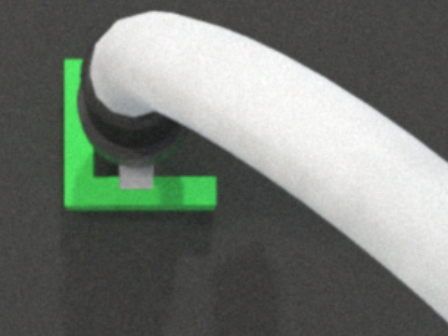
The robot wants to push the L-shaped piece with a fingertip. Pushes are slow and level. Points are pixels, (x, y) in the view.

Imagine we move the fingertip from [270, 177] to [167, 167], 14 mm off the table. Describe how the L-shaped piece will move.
It slides along with almost no turn.
